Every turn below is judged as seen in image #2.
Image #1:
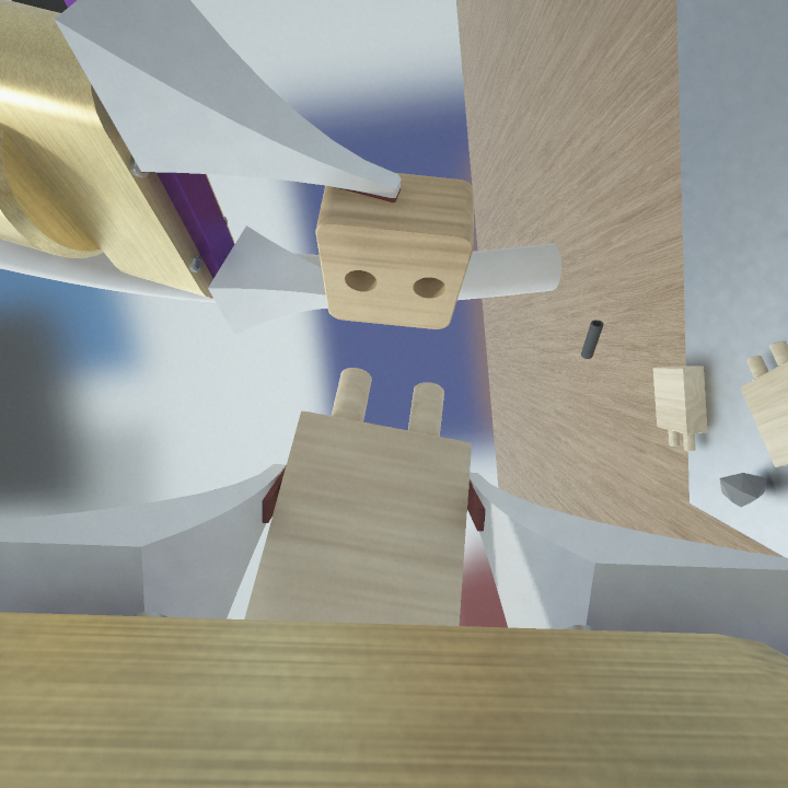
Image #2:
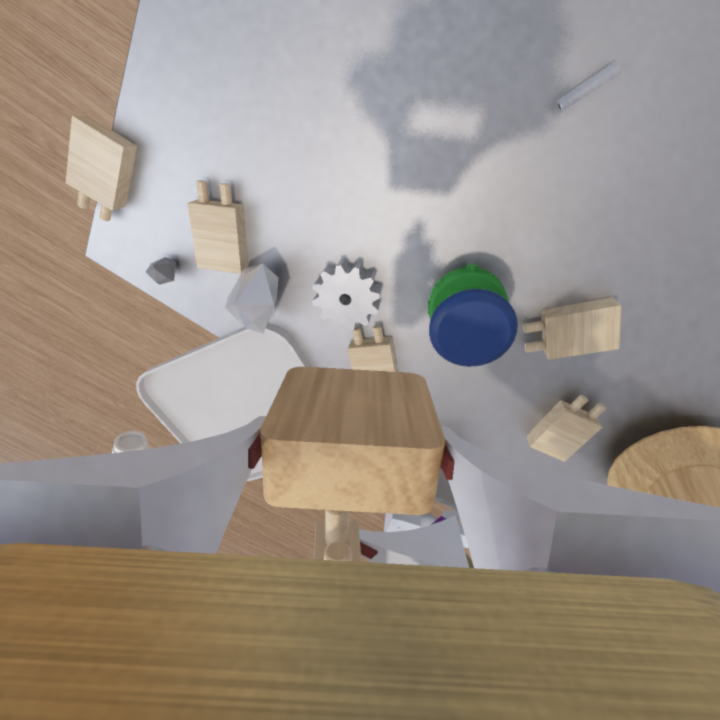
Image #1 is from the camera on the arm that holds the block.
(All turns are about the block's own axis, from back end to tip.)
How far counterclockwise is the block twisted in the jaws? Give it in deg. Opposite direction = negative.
5
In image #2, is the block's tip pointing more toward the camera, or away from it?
toward
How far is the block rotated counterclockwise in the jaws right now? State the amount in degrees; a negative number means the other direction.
5
